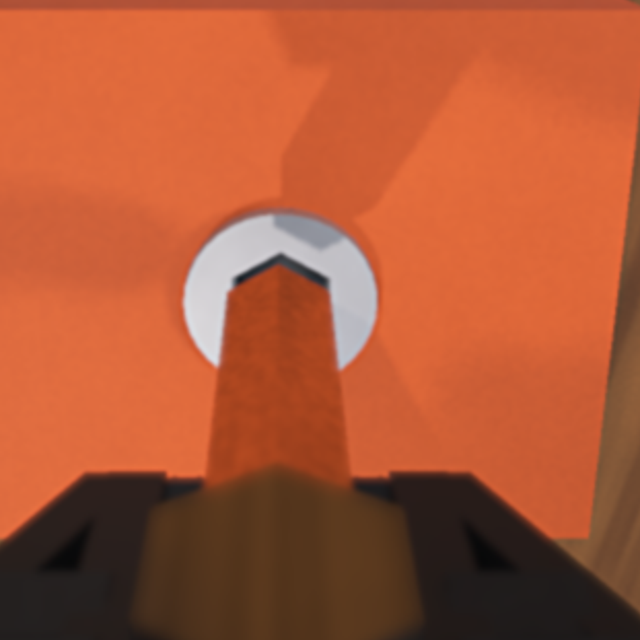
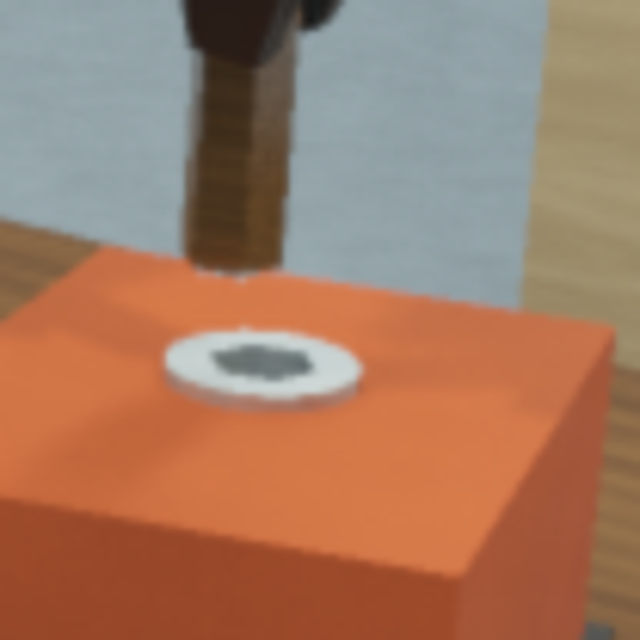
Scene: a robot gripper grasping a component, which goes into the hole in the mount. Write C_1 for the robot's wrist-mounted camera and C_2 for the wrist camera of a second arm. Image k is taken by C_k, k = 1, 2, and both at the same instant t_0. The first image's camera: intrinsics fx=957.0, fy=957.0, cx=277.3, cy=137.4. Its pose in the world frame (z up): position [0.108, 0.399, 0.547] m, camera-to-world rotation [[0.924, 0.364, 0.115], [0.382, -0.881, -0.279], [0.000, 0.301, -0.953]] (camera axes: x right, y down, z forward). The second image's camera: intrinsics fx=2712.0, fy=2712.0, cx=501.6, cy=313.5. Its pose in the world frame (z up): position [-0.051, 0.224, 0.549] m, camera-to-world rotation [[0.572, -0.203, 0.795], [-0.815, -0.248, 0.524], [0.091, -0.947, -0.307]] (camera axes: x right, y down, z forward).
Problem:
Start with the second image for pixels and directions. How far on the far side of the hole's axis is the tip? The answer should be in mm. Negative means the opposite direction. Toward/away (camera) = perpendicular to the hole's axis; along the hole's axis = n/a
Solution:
0.8

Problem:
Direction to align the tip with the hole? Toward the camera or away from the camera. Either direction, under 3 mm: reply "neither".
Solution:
neither

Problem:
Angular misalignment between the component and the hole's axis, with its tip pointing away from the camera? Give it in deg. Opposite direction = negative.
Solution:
0
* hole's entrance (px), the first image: (280, 304)
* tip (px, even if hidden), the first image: (278, 315)
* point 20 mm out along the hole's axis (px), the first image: (281, 442)
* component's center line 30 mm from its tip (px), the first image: (277, 614)
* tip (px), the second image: (230, 264)
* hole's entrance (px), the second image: (262, 362)
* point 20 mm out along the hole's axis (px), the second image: (278, 139)
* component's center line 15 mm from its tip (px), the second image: (242, 95)
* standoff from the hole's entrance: 8.4 mm
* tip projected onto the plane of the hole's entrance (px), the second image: (225, 356)
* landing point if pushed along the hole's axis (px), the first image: (278, 268)
